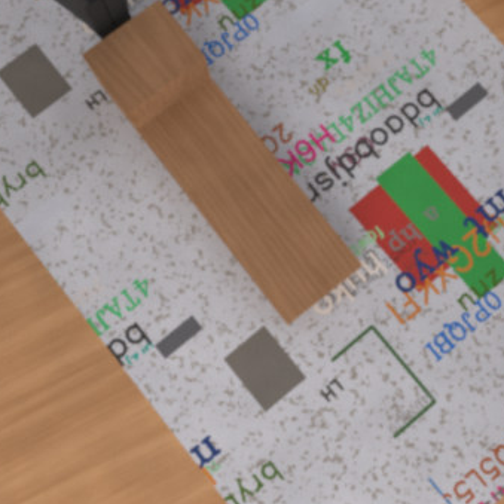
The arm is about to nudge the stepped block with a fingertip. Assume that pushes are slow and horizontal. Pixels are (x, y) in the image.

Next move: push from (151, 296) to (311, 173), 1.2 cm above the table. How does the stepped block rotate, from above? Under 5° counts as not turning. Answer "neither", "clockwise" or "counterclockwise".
counterclockwise
